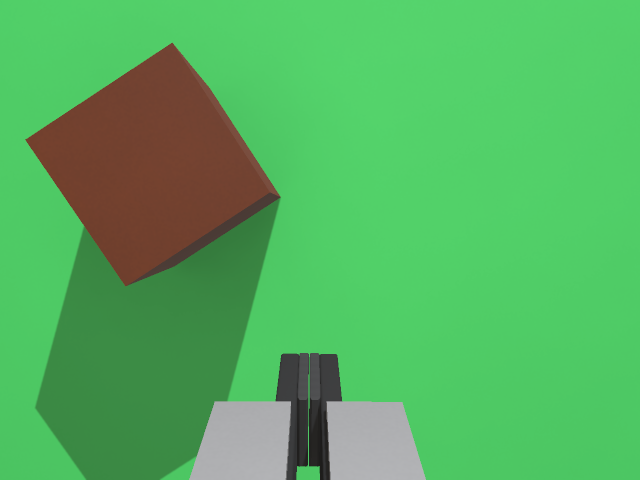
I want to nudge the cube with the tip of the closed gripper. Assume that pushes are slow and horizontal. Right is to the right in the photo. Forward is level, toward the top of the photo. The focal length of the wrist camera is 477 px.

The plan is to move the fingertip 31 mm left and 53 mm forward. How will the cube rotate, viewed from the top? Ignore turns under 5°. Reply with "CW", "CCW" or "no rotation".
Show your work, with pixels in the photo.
The push goes from (309, 383) to (176, 163).
In the photo, it goes mostly up.
The center of mass is at (173, 173). Projected to the push's height, it's at (157, 168).
The push's line passes right of the center of mass.
Pushing up, right of the center of mass, turns it counterclockwise.
Answer: CCW

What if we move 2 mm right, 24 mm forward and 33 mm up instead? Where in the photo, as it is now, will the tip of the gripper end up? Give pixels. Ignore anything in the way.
(318, 316)

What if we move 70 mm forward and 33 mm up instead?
(307, 39)
